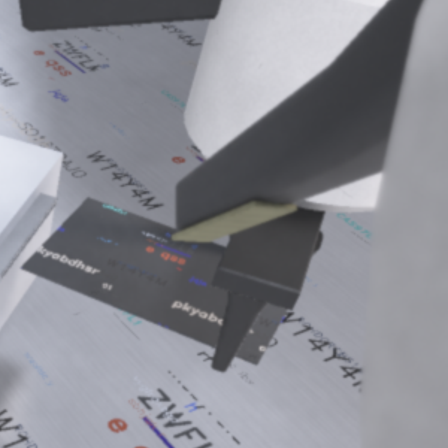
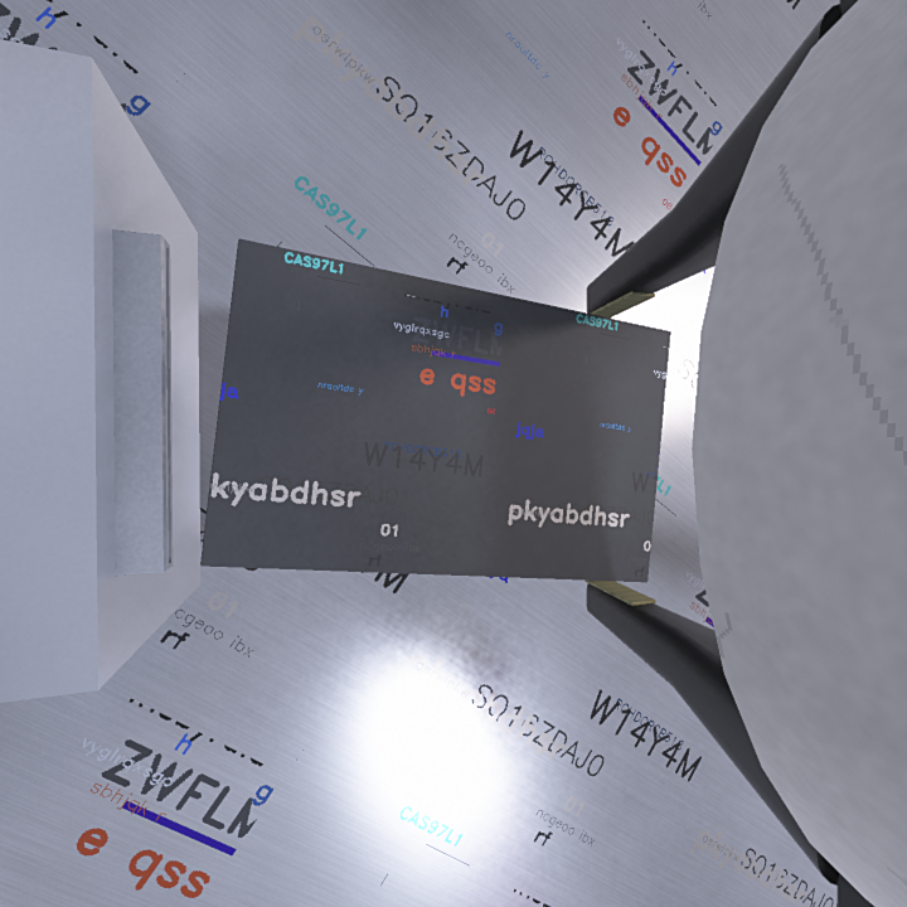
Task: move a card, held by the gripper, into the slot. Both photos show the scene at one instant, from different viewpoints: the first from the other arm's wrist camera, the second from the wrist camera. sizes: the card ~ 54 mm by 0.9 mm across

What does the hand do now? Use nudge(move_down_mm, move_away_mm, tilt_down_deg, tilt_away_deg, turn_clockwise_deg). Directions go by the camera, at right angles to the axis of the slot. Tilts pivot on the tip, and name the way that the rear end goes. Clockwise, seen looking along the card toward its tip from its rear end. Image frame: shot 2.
nudge(0.9, 6.3, -6, 1, 0)
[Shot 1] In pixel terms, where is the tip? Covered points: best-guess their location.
[55, 231]
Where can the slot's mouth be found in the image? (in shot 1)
[30, 238]
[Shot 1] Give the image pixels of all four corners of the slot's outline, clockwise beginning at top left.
[55, 202], [54, 205], [2, 277], [2, 274]
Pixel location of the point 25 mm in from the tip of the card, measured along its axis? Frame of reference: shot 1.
[116, 254]
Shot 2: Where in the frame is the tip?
[219, 401]
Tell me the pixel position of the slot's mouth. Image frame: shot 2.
[168, 405]
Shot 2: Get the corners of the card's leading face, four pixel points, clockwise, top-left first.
[237, 246], [238, 248], [202, 556], [200, 557]
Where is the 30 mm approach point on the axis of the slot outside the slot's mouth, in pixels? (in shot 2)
[347, 408]
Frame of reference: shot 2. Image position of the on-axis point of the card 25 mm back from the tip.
[372, 420]
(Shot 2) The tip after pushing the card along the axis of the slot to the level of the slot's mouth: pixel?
[155, 399]
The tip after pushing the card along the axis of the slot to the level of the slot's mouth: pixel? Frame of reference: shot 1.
[32, 223]
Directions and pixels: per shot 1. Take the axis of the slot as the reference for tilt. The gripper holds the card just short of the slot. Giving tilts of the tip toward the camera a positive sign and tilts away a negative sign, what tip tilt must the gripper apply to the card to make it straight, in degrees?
+5°
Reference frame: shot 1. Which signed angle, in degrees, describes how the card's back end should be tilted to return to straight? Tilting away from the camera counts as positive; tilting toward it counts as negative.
+5°
